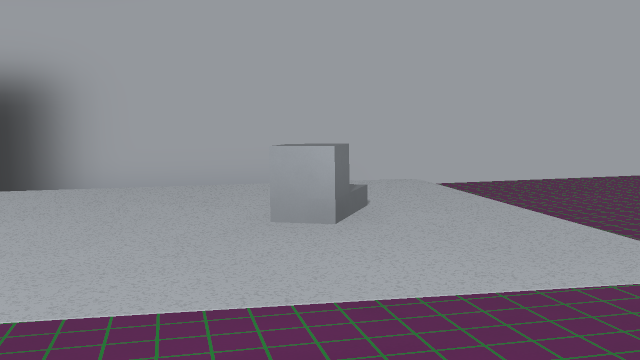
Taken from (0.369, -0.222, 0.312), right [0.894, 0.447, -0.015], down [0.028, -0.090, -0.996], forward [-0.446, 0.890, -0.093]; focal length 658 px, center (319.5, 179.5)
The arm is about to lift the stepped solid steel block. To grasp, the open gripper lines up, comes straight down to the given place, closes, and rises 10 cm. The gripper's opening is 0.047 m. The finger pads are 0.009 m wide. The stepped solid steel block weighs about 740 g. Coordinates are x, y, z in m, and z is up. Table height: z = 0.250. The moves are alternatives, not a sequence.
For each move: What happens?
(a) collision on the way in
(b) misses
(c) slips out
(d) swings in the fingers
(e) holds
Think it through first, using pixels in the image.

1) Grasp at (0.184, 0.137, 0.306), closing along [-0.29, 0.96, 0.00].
Open fingertips: (304, 128) and (318, 127)
Their height above the table: 0.056 m
Way in: clear.
Between the pads: nothing. They close 0.010 m short of it.
Answer: b

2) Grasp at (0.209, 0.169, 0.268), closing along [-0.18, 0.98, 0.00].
Open fingertips: (361, 189) and (376, 181)
Their height above the table: 0.018 m
Way in: a finger hits the stepped solid steel block at (340, 144).
Answer: a

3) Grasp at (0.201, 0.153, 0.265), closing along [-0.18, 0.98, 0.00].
Open fingertips: (338, 197) and (356, 189)
Their height above the table: 0.015 m
Way in: a finger hits the stepped solid steel block at (337, 146).
Answer: a

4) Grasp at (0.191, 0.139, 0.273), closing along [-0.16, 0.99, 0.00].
Open fingertips: (311, 185) and (333, 178)
Their height above the table: 0.023 m
Way in: clear.
The fingers overlap it by 0.023 m from their tips.
Width at the pads: 0.034 m
Once gripped, the pads press on it head-on.
Weight: about 740 g
Center of mass: (317, 187), 0.016 m horizontally from the middle of where it's gripped
The pads can hold that.
Answer: e

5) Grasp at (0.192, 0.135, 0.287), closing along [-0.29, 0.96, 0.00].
Open fingertips: (315, 161) and (328, 156)
Their height above the table: 0.037 m
Way in: clear.
The fingers overlap it by 0.009 m from their tips.
Width at the pads: 0.035 m
Once gripped, the pads press on it about 5° from head-on.
Weight: about 740 g
Center of mass: (317, 187), 0.017 m horizontally from the middle of where it's gripped
The pads can hold that.
Answer: e

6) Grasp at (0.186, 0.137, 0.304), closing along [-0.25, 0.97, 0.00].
Open fingertips: (304, 132) and (321, 130)
Their height above the table: 0.054 m
Way in: clear.
Between the pads: nothing. They close 0.008 m short of it.
Answer: b
